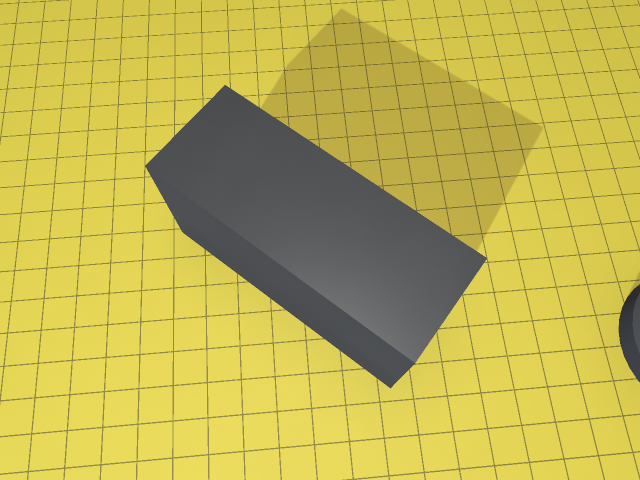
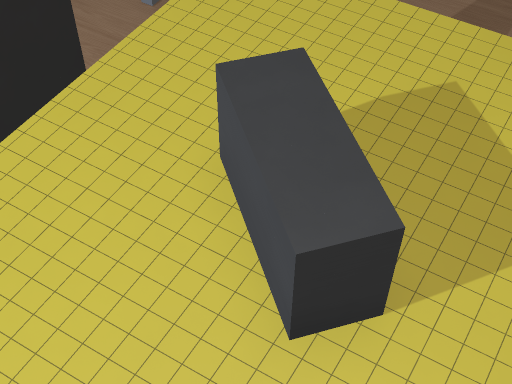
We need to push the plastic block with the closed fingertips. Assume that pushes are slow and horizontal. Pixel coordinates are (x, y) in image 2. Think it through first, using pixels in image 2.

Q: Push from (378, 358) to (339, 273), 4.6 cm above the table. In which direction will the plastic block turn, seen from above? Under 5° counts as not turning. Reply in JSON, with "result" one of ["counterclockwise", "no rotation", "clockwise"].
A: Center of mass: (296, 186)
Looking along the push, its line passes 0.1 cm right of the center of mass.
That leaves almost no lever to turn it.
Answer: {"result": "no rotation"}
